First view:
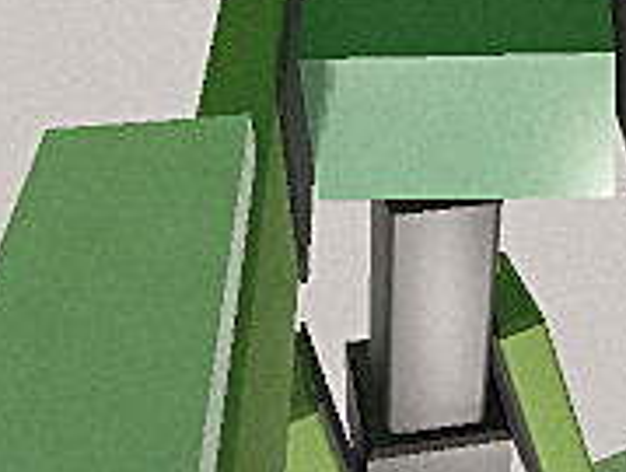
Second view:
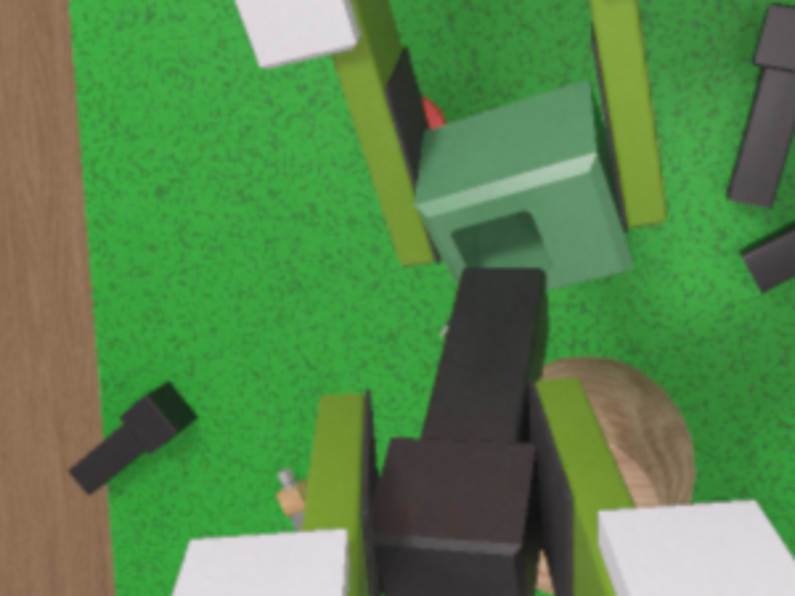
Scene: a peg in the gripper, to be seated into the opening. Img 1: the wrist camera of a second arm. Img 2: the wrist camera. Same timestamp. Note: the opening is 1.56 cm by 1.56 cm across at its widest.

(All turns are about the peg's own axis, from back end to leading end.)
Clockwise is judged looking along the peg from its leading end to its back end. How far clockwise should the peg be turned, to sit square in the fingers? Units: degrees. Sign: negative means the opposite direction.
-5
